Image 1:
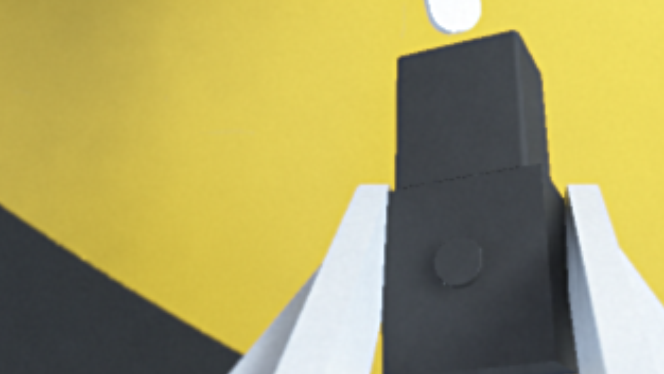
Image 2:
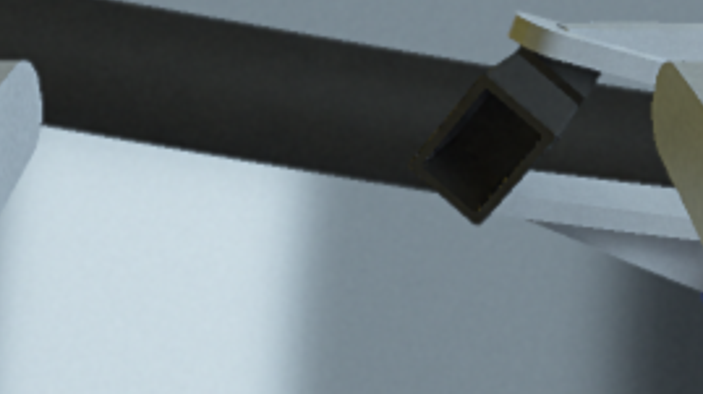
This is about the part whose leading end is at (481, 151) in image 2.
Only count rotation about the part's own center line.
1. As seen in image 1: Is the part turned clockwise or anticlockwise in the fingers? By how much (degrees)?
18° anticlockwise
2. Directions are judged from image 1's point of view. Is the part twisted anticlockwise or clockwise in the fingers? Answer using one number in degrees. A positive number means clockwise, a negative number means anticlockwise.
-18
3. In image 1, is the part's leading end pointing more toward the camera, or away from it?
Away
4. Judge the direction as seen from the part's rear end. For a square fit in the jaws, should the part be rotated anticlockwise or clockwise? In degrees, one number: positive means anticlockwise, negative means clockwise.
-18
